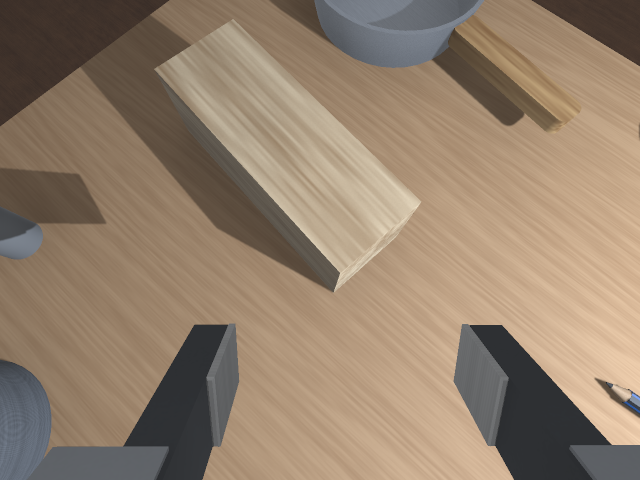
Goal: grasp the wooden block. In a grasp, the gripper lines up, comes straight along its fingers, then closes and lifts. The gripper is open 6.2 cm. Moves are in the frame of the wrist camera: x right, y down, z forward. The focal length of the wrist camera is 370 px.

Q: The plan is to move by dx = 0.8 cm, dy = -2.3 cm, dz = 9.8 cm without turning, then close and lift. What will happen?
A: It slips out as the fingers close.
